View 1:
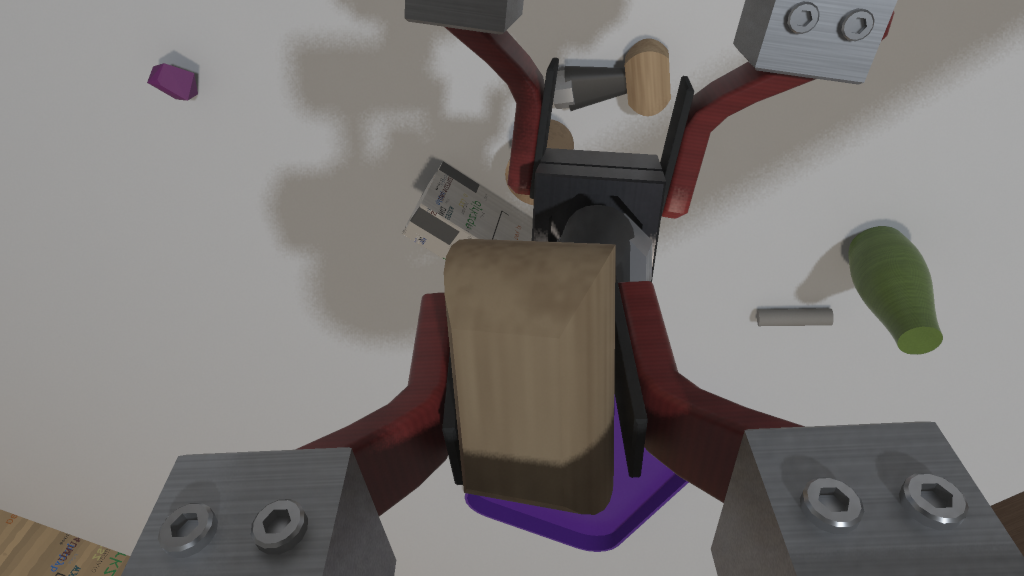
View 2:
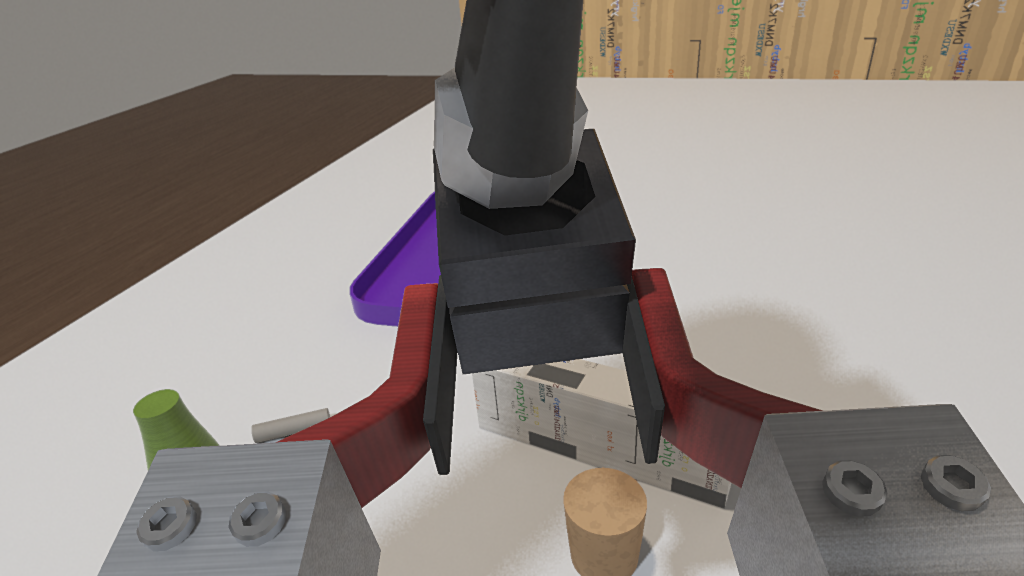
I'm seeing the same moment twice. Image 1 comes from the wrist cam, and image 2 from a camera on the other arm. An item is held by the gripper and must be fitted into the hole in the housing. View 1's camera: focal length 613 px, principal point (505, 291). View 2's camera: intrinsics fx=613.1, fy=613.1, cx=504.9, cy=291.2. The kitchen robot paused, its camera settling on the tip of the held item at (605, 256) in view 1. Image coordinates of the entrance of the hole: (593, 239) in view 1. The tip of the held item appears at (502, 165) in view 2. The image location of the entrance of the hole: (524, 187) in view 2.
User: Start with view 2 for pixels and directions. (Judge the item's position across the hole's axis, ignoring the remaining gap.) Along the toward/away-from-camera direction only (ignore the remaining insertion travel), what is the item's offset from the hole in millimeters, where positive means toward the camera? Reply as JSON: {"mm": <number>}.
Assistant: {"mm": -2.1}

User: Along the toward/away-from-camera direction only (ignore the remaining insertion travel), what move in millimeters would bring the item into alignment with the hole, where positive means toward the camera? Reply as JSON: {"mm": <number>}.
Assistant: {"mm": 2.1}

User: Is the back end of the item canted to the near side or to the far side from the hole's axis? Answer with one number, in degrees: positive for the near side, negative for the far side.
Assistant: 2

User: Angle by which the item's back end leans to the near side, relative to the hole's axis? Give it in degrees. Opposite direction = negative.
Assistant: 2

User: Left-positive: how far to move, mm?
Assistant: -2.6 mm

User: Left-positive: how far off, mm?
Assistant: 2.6 mm

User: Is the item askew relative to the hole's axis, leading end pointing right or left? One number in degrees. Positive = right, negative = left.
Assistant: -10

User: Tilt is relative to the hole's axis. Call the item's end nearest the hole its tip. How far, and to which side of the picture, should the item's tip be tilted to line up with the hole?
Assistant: 10° to the right
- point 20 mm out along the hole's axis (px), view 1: (590, 283)
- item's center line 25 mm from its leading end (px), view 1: (574, 308)
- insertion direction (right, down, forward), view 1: [0.15, -0.41, 0.90]
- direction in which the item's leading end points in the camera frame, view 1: [0.32, -0.35, 0.88]
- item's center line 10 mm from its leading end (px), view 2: (511, 94)
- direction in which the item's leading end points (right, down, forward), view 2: [-0.11, 0.65, 0.76]
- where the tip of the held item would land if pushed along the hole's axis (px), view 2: (503, 178)
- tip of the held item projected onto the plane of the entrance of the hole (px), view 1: (606, 252)
